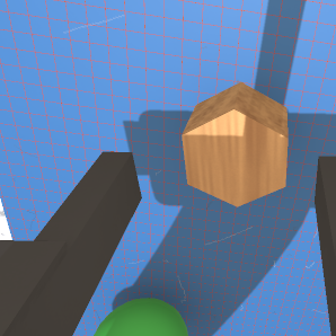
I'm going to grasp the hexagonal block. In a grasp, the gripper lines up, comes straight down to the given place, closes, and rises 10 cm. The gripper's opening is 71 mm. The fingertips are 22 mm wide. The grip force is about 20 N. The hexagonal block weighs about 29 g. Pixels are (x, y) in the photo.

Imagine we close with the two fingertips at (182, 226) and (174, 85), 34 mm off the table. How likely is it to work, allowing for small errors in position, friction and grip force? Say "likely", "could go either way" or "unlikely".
unlikely
